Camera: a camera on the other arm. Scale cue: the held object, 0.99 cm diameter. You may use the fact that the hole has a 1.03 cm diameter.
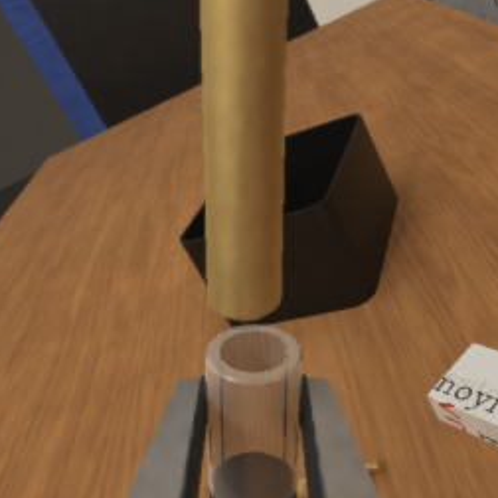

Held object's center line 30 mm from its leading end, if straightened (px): [243, 87]
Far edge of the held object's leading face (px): [244, 288]
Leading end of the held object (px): [244, 304]
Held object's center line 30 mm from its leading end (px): [244, 87]
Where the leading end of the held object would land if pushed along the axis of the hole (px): [244, 376]
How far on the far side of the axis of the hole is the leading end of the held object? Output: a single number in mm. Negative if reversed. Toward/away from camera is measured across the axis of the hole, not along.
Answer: -6.0
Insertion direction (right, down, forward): [-0.02, 0.93, 0.35]
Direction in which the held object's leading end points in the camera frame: [-0.02, 0.93, 0.36]
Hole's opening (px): [253, 350]
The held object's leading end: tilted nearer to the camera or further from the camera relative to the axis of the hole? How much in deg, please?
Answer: 0°
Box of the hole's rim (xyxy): [219, 331, 288, 372]
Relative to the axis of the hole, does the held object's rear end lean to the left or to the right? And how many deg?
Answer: 0°
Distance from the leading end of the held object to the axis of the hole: 6.2 mm
